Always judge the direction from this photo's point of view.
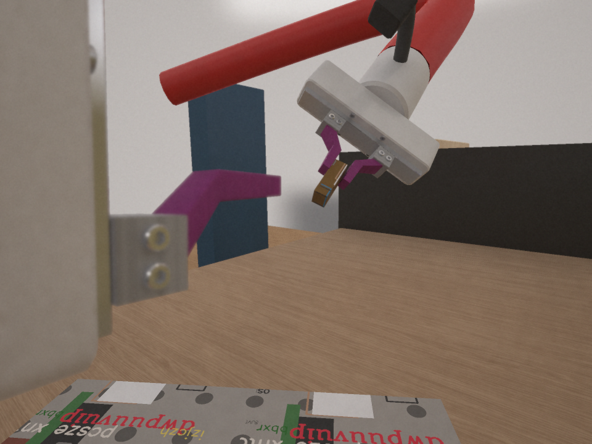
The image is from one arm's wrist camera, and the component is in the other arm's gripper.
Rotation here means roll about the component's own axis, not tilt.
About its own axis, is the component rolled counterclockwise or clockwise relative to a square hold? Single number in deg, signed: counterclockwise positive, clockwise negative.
16
